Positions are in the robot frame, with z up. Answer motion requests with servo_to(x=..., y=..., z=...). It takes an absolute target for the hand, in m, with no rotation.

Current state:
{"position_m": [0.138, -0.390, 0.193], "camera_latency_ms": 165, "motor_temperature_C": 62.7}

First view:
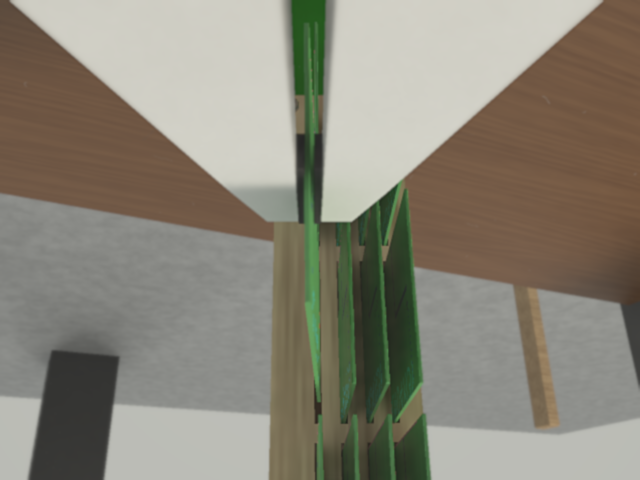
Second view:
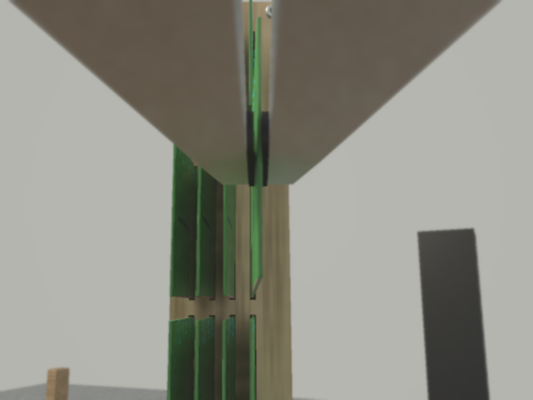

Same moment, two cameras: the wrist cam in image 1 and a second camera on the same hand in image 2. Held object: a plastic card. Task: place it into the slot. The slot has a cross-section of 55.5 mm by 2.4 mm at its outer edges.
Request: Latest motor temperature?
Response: 62.7 C
